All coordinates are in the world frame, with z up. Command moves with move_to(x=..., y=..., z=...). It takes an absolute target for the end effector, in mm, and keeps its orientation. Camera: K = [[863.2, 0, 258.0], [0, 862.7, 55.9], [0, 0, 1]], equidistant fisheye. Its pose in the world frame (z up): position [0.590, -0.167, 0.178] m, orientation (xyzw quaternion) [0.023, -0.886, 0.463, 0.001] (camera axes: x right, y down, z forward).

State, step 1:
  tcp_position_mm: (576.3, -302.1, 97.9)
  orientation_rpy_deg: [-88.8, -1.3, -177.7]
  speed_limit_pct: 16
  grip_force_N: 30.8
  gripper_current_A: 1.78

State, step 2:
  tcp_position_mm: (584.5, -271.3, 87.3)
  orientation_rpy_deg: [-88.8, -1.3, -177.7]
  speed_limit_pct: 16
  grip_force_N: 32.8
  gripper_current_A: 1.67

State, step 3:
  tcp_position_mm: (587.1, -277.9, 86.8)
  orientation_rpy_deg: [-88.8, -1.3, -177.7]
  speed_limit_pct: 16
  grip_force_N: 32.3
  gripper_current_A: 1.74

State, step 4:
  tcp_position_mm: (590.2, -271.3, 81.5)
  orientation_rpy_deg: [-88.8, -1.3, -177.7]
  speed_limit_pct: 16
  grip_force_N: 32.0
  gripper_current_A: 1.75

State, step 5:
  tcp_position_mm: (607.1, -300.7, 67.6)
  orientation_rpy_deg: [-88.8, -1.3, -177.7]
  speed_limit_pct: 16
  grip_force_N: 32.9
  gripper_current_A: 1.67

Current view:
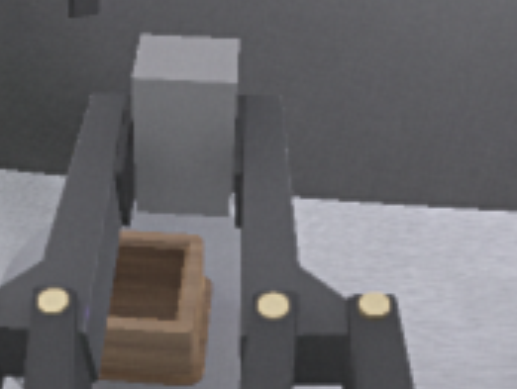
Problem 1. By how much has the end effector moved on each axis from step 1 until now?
(30.8, 1.4, -30.3)
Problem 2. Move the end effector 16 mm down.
move_to(x=607.1, y=-300.7, z=51.6)
